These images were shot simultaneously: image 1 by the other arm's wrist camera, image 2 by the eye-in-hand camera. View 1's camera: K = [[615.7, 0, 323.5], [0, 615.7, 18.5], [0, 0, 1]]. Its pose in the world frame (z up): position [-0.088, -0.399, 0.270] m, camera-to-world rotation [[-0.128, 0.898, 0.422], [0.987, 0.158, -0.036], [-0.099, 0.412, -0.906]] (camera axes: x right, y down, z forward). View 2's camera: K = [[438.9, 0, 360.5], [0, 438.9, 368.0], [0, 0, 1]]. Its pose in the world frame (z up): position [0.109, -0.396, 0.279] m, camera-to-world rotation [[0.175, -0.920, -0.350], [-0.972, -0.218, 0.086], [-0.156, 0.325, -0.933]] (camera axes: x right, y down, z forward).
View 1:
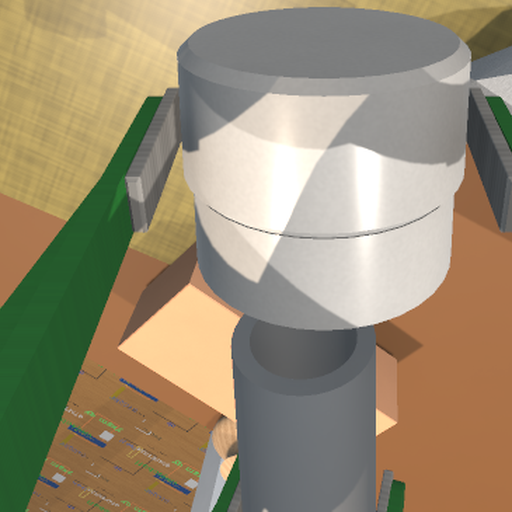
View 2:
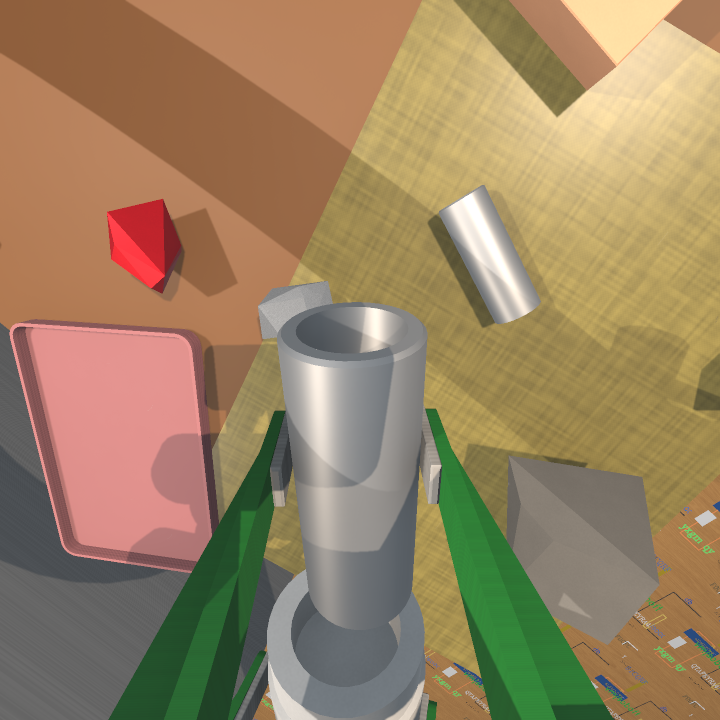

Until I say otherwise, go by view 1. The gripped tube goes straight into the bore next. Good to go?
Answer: No. Move the gripped tube 3.9 mm to the right and 1.6 mm toward the viewer. Then push it straight in.
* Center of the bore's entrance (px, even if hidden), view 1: (323, 240)
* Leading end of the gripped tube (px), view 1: (303, 336)
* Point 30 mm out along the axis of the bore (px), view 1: (323, 378)
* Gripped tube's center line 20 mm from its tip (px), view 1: (306, 420)
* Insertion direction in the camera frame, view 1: [0.00, -0.97, -0.23]
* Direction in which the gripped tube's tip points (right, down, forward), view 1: [-0.02, -0.97, -0.24]
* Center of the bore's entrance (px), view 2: (346, 625)
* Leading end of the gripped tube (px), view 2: (360, 577)
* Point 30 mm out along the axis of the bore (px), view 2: (343, 558)
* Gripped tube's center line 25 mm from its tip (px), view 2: (358, 510)
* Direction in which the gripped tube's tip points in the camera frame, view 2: [0.02, 0.87, 0.49]
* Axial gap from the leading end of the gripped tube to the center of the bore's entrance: 21.6 mm
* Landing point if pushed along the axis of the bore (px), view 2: (360, 623)
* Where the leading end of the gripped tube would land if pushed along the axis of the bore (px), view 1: (302, 235)
